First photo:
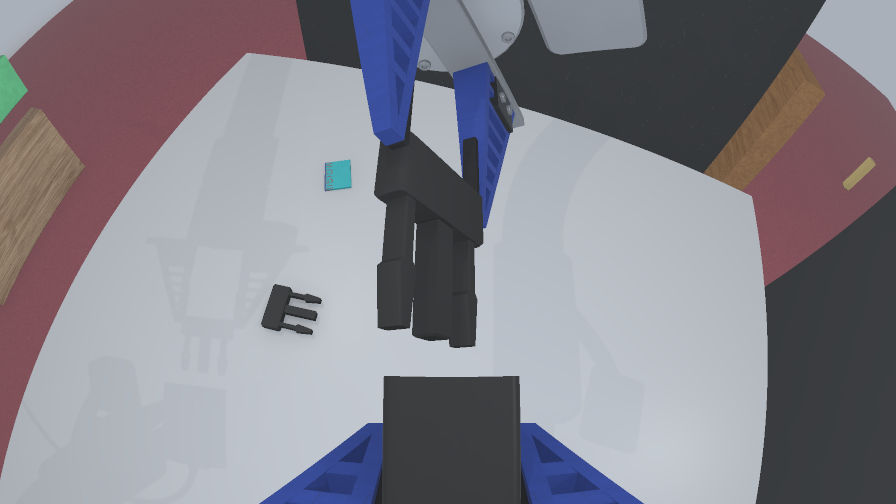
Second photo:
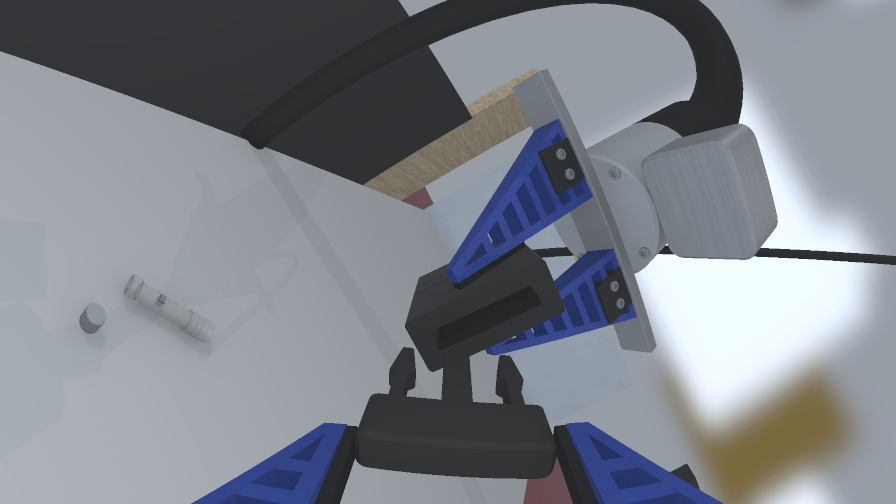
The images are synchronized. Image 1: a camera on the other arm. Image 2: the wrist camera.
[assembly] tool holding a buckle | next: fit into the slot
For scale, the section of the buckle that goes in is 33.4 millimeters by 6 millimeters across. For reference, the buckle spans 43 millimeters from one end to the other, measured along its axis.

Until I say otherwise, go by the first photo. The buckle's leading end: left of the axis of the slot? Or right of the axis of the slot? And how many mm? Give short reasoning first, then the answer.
Leading end at (432, 338), slot at (451, 383)
Gap along the axis ≈ 10.2 mm
Pushed straight in, it lands at (431, 385)
Its miss has a component of 19.7 px left
Scale that way ≈ 5.06 px/mm
Offset = 19.7 / 5.06 = 3.9 mm
Answer: 3.9 mm left
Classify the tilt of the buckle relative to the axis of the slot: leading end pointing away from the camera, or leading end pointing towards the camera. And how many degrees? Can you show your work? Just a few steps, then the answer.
Leading end at (432, 338)
30 mm back along its center line: (435, 214)
If it were straight, that would be at (434, 213)
The difference has a component of 0.8 px away from the camera
At about 1.83 px/mm, that's 0.8 / 1.83 = 0.4 mm
Its back end leans asin(0.4 / 30) = 1° that way, so its leading end points towards the camera
Answer: 1° towards
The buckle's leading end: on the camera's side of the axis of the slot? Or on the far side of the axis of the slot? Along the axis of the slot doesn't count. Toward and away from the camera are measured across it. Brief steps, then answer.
The first photo: leading end at (432, 338), slot at (451, 383)
The second photo: leading end at (456, 361), slot at (485, 318)
Let g be the gap along the axis, d the offset away from the first photo's camera, and s the offset to the right in the first photo
s ≈ -3.9 mm
In the first photo it looks 9.8 mm out along the axis: 1.0 g - 0.04 d = 9.8
In the second photo it looks -11.0 mm across the axis (right is positive): -0.98 d - 0.21 s = -11.0
Solving: g = 10.3 mm, d = 12.1 mm
Answer: Far side
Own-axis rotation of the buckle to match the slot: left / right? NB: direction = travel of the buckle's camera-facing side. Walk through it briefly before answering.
Across its leading end, its midline runs from (420, 339) to (444, 337)
Matched to the slot, that would run from (418, 338) to (446, 338)
So it's rolled about 31° left
Answer: Right
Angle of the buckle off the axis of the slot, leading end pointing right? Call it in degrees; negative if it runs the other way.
0
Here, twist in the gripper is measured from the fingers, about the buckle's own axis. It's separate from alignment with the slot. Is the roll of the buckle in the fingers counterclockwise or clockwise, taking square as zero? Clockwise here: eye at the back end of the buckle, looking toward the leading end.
Clockwise
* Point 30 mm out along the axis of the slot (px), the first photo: (451, 232)
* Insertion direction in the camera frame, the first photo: [0.00, 0.93, -0.36]
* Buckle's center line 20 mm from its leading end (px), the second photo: (456, 398)
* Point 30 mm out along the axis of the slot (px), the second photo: (497, 363)
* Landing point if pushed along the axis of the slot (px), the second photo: (455, 346)
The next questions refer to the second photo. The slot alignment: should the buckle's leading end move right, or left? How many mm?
10.1 mm right
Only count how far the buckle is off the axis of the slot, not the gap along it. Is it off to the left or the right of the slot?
left
